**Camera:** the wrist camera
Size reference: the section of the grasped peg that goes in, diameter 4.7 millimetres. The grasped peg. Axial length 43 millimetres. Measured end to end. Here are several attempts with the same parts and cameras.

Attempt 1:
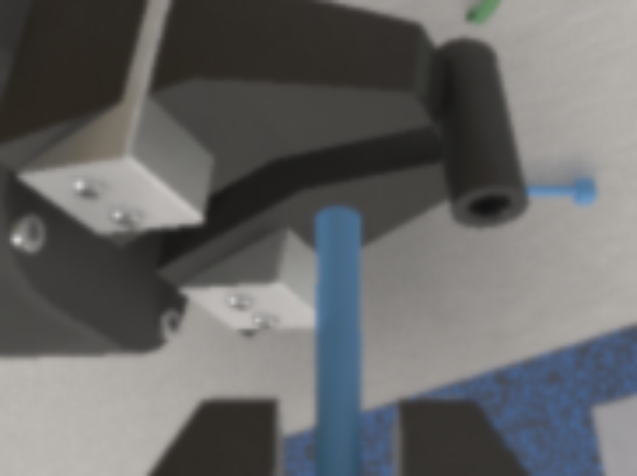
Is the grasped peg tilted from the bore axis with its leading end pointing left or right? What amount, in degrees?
Right, 5.0°

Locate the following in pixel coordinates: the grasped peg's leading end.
[338, 219]

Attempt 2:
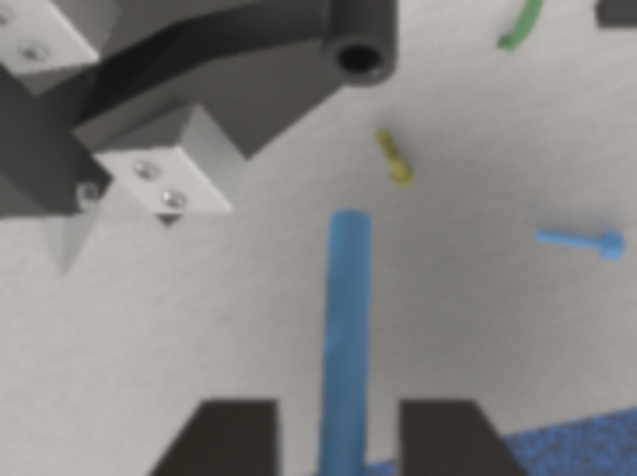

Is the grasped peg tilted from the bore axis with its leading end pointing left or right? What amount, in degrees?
Left, 0.8°

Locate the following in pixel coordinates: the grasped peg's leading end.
[350, 221]

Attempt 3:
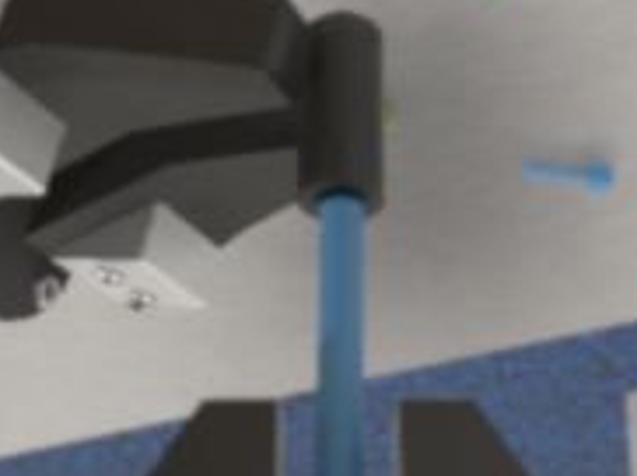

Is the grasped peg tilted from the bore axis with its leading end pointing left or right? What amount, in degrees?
Right, 0.1°

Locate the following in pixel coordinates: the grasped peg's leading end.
[341, 208]

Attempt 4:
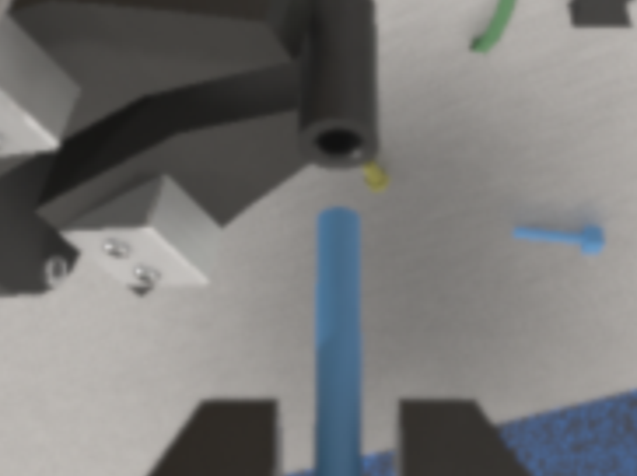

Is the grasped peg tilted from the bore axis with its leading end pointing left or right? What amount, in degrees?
0.0°

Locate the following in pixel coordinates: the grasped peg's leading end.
[338, 219]

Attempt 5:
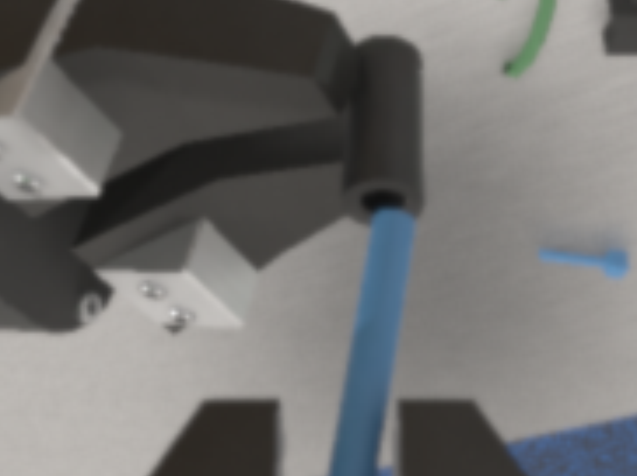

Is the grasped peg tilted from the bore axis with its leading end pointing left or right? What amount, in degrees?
Right, 7.2°

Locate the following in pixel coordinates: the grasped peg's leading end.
[394, 222]

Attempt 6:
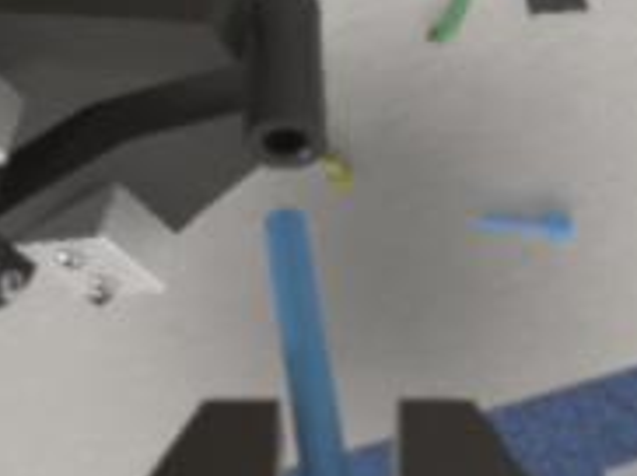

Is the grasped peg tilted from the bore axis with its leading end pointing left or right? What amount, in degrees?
Left, 6.1°

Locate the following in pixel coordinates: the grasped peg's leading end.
[284, 220]

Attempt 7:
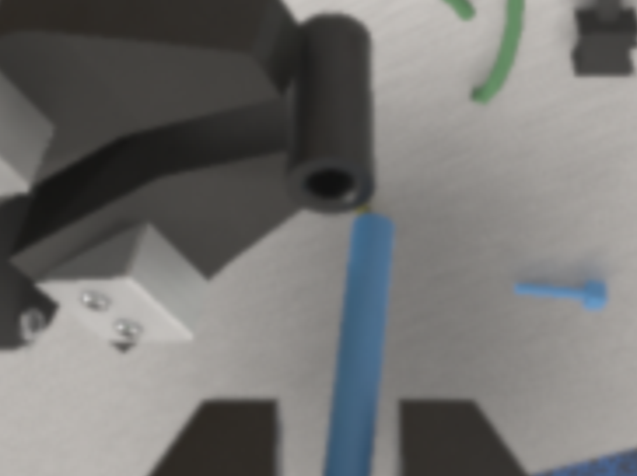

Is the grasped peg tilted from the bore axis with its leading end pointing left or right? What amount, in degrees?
Right, 5.7°

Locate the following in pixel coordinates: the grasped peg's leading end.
[373, 226]

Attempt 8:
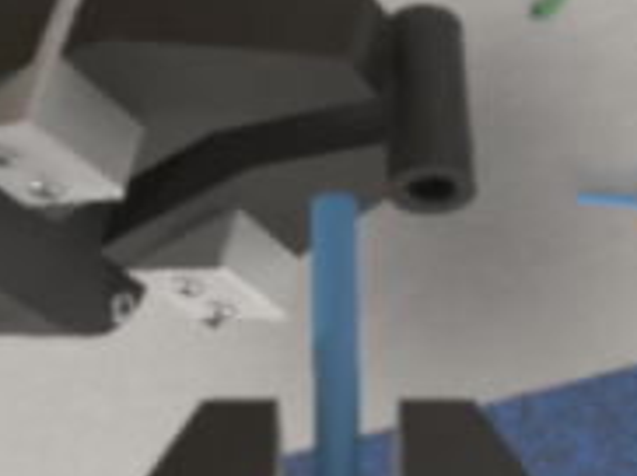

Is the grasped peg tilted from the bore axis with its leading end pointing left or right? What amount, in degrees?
Left, 0.2°

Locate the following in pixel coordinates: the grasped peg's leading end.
[334, 203]
